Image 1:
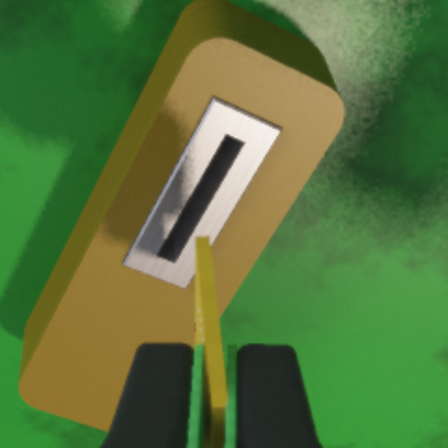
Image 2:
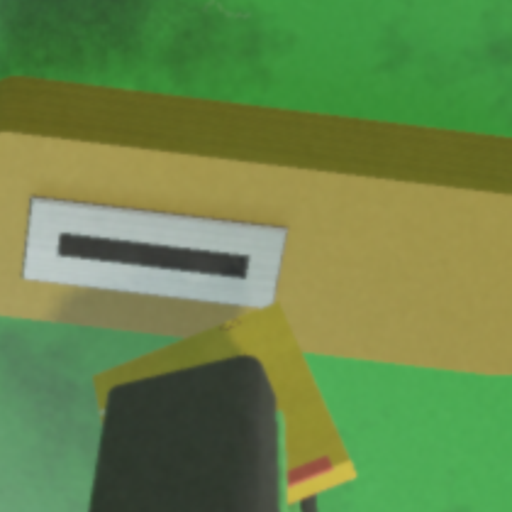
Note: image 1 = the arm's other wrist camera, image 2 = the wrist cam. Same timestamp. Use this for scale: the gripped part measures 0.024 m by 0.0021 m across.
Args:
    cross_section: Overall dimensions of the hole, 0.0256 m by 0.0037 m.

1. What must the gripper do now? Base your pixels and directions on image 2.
Swing the gripped part's back end 9° left and 3° away from the camera, pivoting on its leading end. Twist it 28° clockwise, as seen from its back end. Shift the gripped part 4.3 mm left. Then guide it straight in.
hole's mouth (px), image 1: [199, 201]
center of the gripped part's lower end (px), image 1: [201, 294]
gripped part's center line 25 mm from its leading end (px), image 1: [214, 421]
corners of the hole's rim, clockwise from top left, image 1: [225, 133], [245, 142], [175, 263], [156, 256]
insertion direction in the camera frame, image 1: [-0.07, -0.64, 0.77]
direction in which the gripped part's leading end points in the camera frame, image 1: [-0.07, -0.75, 0.65]
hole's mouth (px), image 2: [153, 255]
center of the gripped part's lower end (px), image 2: [188, 344]
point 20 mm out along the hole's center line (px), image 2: [152, 343]
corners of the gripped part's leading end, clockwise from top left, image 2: [92, 374], [278, 299], [283, 314], [98, 388]
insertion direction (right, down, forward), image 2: [0.02, -0.37, 0.93]
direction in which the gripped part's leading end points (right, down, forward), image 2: [-0.13, -0.32, 0.94]
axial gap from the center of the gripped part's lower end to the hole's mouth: 20.8 mm
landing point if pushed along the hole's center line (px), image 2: [185, 253]
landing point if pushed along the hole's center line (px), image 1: [193, 223]
